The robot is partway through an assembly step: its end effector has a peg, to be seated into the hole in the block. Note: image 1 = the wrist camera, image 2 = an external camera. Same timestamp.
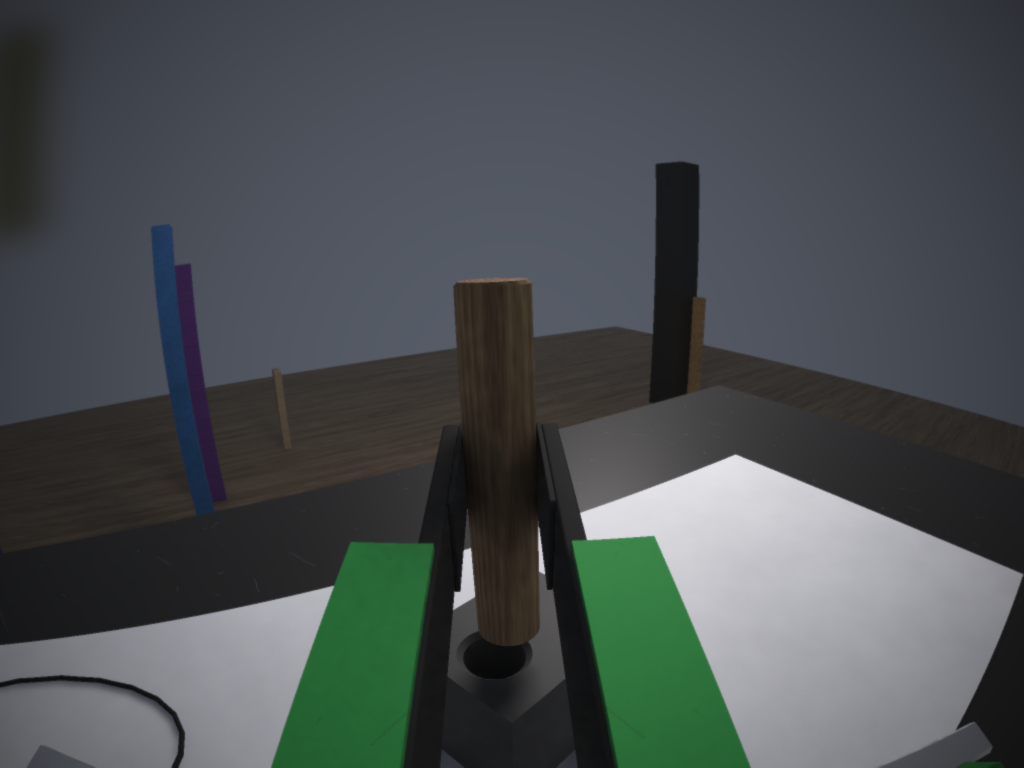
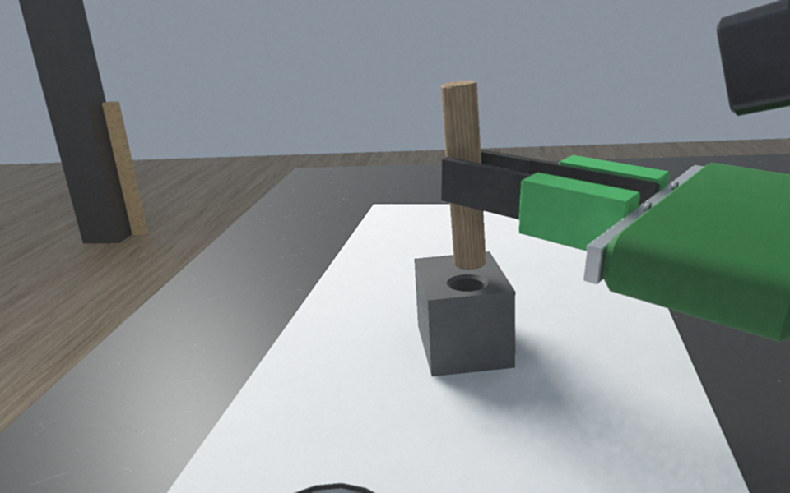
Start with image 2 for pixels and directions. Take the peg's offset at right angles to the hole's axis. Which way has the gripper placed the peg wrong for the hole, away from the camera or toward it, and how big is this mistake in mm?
Away from the camera, 4 mm.
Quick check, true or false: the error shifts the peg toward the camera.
False
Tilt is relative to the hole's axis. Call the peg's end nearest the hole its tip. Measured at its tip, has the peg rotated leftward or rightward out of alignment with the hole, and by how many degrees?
Rightward, 2°
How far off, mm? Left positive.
-2 mm
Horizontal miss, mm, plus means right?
2 mm
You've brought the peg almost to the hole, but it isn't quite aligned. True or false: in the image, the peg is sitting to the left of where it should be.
False
